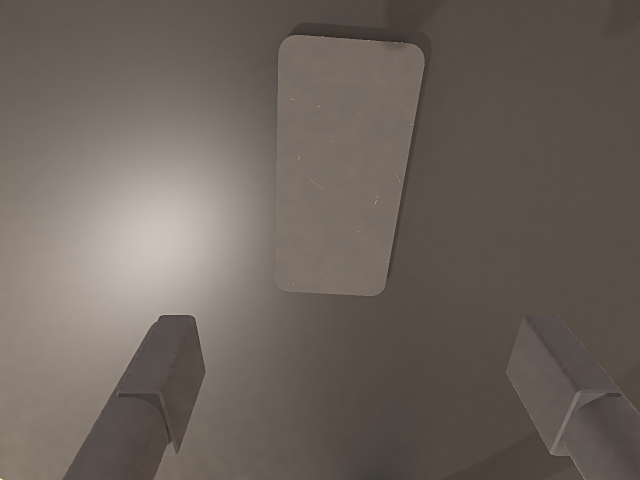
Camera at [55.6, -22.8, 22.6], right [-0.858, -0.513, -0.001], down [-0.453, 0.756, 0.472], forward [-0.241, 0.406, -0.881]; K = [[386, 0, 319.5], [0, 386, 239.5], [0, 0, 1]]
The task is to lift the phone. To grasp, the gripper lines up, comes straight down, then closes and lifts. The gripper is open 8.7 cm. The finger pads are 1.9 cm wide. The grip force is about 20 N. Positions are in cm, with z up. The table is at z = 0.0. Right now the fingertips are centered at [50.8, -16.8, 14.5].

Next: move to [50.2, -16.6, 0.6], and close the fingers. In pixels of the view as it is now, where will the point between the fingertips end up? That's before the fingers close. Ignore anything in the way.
[343, 186]

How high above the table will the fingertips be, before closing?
0.6 cm

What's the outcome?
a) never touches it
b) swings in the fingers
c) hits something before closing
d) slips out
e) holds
e

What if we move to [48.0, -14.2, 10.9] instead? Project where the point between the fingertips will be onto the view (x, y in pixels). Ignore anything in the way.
[371, 351]

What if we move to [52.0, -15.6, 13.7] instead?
[297, 335]

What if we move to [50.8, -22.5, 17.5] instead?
[587, 244]

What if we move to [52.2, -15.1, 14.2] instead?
[283, 357]

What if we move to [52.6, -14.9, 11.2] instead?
[278, 295]

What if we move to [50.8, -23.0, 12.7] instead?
[485, 137]

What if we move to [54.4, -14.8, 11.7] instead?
[228, 283]

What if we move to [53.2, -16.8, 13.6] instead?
[283, 289]
